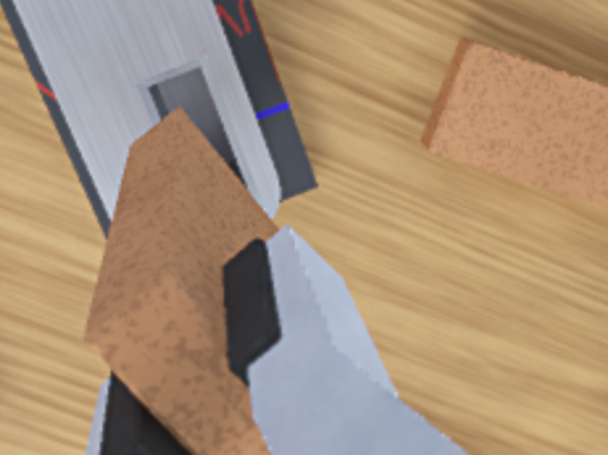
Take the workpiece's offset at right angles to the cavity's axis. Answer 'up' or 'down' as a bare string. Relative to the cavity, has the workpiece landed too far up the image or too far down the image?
up
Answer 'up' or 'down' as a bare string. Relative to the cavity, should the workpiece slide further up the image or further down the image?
down
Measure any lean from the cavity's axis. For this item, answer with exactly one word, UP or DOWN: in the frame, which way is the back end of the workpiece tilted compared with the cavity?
DOWN
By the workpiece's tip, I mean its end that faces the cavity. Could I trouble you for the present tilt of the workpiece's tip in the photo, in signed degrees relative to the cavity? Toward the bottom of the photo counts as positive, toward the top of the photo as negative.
-2°
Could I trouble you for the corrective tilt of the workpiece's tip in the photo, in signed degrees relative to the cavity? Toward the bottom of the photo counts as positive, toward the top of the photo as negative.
+2°
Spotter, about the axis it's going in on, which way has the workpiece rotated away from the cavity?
Counterclockwise
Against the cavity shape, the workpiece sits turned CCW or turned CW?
CCW
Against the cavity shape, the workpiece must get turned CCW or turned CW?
CW
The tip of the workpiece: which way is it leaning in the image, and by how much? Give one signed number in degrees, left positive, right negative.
-3°
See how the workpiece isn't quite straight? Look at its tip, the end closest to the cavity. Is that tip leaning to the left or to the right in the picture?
Right
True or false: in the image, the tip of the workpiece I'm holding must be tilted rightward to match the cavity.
False
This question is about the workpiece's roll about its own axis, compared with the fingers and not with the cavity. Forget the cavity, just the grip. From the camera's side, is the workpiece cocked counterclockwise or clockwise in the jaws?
clockwise
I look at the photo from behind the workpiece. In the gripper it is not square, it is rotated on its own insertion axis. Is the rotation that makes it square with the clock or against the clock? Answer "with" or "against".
against
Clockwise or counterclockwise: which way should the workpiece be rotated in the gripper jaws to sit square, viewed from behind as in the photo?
Counterclockwise
